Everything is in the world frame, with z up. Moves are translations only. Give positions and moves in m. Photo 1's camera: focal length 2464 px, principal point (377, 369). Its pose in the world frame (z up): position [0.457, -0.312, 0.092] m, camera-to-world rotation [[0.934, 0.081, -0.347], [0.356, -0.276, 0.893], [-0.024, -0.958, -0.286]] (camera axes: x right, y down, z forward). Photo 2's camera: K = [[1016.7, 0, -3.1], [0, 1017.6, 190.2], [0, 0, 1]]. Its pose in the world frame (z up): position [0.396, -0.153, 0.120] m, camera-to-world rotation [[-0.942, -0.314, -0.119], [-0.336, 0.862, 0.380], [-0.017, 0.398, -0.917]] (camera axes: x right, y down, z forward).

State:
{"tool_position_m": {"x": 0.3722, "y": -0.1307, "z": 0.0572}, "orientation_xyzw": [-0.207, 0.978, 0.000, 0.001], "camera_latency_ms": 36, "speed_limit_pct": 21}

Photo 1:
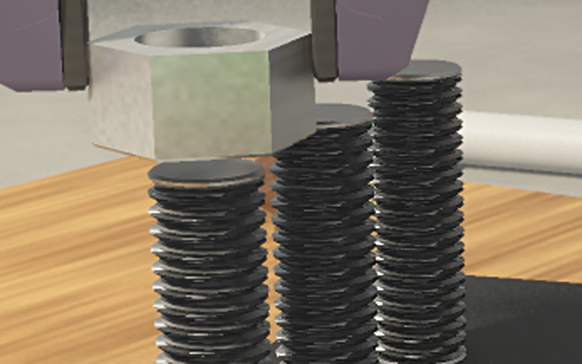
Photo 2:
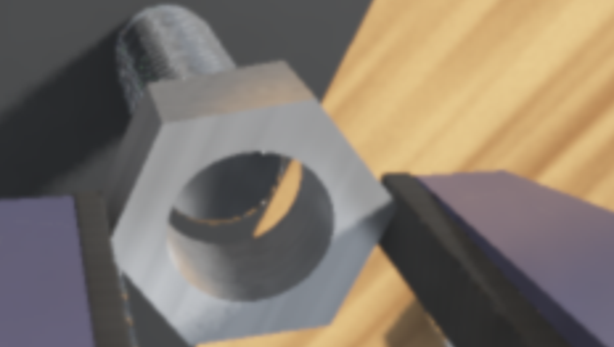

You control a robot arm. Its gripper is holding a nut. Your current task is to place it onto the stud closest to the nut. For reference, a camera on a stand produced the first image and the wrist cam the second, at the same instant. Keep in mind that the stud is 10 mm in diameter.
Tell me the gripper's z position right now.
0.0572

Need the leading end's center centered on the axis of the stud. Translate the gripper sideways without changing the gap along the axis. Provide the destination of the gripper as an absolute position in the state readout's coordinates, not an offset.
{"x": 0.3722, "y": -0.1307, "z": 0.0572}
